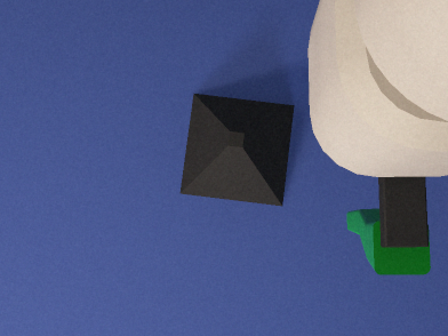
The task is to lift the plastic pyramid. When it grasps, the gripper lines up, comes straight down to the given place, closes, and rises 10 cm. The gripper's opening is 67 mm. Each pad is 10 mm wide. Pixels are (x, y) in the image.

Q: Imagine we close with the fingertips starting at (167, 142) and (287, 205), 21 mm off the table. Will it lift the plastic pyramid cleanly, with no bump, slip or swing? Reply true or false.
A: false
